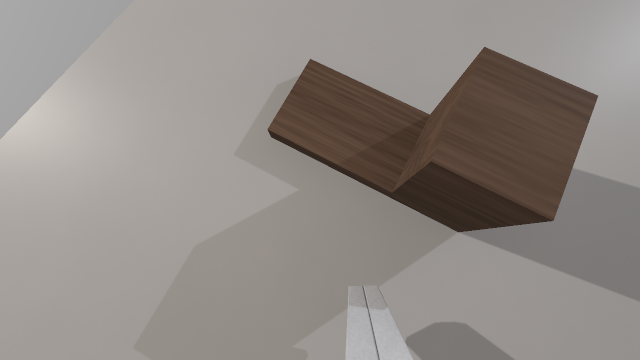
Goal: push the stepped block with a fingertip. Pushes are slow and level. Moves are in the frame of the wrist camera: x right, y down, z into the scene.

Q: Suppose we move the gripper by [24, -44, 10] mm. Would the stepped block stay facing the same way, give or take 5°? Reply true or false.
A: true

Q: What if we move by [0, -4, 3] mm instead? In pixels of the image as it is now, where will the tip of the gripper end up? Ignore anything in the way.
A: [361, 287]

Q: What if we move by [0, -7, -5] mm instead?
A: [364, 286]
